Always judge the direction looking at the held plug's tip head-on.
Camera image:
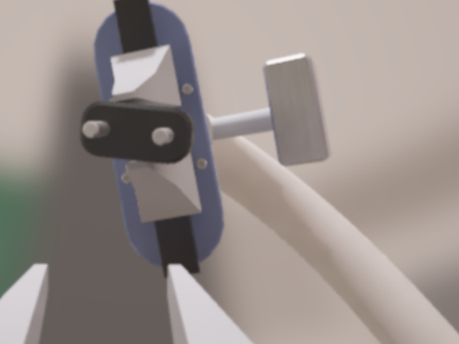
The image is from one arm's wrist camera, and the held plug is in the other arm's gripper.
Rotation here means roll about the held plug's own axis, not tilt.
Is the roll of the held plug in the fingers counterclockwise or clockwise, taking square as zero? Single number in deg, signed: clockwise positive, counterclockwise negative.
+17
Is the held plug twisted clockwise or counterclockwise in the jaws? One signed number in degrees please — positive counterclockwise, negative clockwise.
-17
